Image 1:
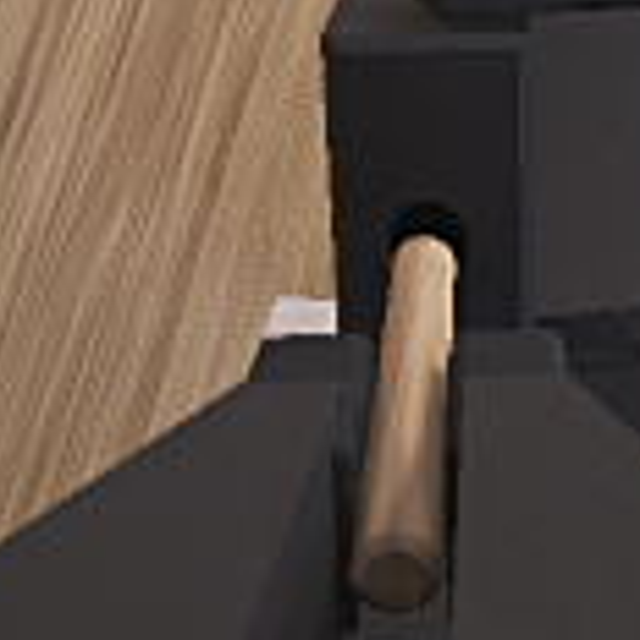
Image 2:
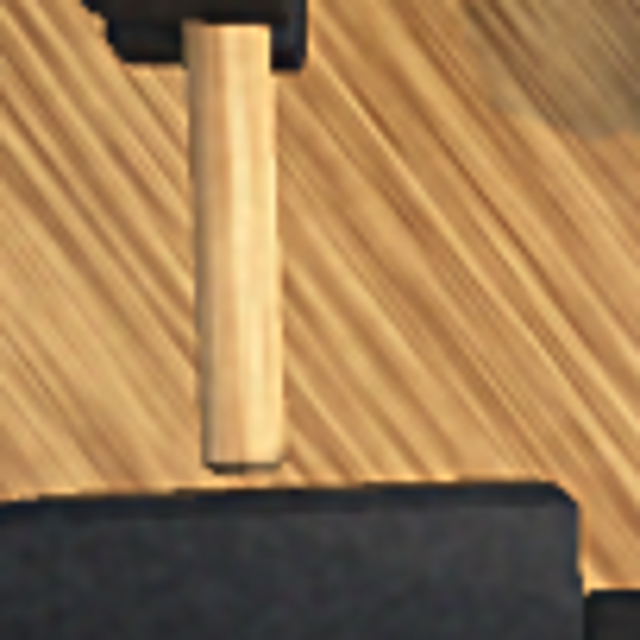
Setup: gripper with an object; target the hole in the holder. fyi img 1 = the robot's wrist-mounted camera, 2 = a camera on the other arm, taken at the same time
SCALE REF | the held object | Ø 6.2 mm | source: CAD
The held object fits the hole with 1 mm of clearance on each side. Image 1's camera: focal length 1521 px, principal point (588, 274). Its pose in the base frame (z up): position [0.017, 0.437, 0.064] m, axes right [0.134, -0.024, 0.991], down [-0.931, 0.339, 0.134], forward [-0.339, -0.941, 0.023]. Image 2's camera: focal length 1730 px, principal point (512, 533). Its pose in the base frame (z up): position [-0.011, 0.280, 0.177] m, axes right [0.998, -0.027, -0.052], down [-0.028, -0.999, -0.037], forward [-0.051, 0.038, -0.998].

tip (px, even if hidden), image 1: (424, 261)
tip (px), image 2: (244, 473)
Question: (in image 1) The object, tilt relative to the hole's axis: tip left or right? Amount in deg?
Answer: 0°
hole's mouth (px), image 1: (426, 242)
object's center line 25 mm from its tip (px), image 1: (415, 358)
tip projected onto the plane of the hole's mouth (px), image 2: (245, 489)
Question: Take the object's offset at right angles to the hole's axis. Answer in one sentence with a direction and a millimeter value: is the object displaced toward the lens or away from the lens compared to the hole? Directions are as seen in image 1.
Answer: It is displaced 1.7 mm away from the lens.
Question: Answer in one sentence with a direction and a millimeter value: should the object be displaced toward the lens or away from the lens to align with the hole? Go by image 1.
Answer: It should be displaced 1.7 mm toward the lens.
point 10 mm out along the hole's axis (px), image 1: (423, 276)
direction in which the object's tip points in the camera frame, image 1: [-0.07, -0.35, 0.93]
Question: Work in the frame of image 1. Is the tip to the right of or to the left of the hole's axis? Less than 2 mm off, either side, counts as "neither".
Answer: neither
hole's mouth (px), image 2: (267, 489)
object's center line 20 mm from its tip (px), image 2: (233, 195)
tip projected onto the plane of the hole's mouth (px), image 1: (424, 257)
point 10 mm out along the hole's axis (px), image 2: (262, 350)
